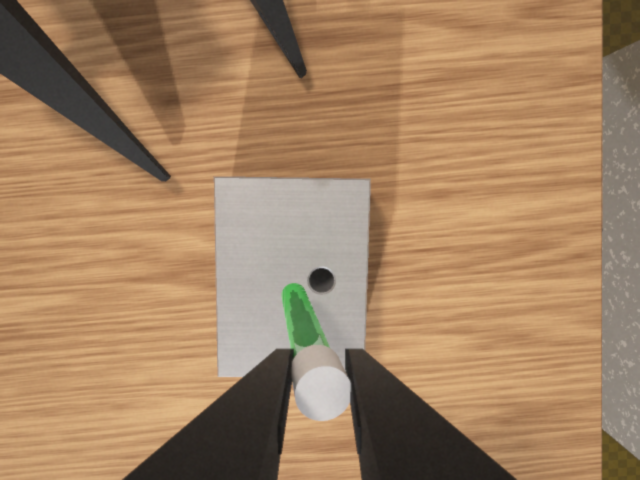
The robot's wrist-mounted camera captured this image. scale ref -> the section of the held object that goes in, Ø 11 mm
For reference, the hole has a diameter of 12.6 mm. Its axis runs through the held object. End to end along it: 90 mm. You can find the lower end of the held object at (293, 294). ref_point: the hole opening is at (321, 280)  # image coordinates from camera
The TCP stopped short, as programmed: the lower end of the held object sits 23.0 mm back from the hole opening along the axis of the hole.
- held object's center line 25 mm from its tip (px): (298, 310)
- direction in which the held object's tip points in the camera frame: [-0.14, -0.14, 0.98]
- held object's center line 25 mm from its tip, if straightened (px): (289, 310)
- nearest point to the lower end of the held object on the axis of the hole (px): (321, 291)
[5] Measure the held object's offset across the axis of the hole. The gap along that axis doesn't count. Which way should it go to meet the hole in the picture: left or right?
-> Right
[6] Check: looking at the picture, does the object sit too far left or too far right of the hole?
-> Too far left
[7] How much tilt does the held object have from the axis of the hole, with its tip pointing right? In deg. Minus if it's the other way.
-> -7.9
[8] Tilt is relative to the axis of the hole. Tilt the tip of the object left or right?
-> Right
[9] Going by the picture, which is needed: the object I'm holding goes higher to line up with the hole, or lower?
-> higher
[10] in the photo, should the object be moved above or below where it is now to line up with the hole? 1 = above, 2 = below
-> 1
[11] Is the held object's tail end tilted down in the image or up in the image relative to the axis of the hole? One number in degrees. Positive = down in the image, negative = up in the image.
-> 0.2
